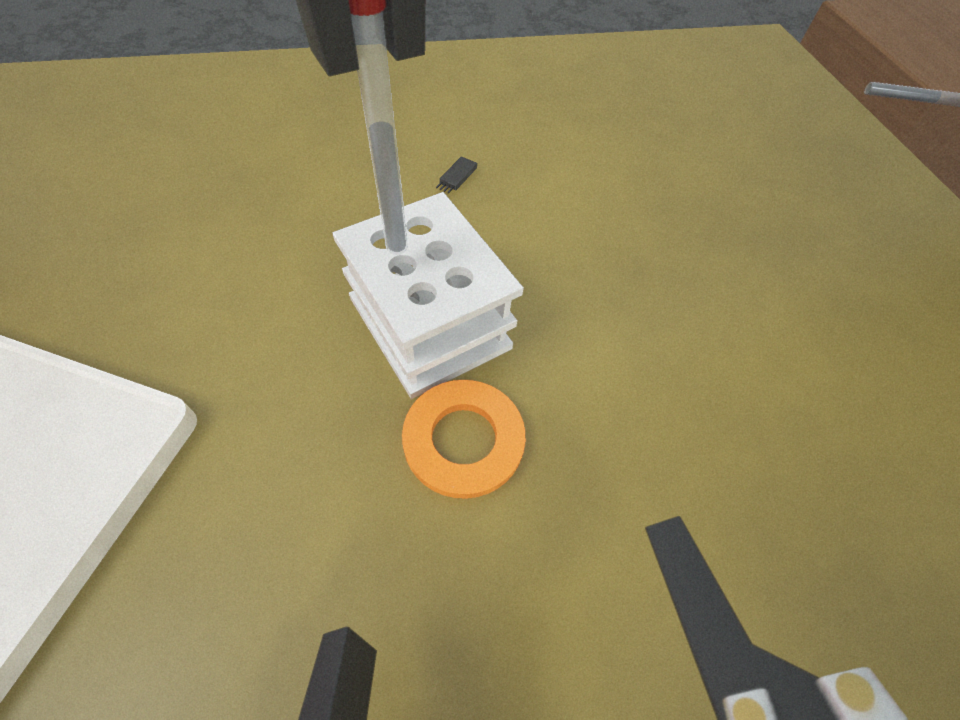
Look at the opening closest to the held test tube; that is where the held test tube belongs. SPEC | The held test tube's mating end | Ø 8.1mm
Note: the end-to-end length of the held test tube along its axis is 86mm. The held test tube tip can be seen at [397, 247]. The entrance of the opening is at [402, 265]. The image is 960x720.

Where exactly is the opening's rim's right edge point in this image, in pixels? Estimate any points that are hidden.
[416, 263]
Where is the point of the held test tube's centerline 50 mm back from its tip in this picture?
[379, 120]
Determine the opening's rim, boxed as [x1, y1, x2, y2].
[388, 254, 416, 275]
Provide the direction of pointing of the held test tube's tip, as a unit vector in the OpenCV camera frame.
[-0.04, 0.53, 0.85]
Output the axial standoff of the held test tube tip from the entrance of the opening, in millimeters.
10 mm
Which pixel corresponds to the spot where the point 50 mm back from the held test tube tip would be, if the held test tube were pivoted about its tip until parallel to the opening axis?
[380, 120]
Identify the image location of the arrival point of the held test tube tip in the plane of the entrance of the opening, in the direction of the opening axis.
[399, 266]
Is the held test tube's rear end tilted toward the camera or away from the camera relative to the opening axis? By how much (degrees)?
Away, 0.1 degrees
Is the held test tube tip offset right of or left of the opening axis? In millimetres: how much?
Left, 1 mm
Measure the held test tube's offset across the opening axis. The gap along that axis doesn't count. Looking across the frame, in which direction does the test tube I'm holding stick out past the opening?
To the left.
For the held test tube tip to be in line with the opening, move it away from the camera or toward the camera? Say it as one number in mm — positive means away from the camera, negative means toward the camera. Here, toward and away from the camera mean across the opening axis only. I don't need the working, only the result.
1
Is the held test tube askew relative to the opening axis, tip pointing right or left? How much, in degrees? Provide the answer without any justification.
Right, 0.3 degrees
